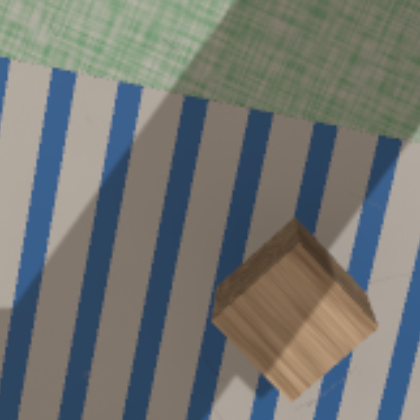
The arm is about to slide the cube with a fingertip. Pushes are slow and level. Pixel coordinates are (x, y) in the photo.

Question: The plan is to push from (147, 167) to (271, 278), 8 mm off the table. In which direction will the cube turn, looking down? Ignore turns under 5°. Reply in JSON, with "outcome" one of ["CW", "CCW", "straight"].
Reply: {"outcome": "straight"}
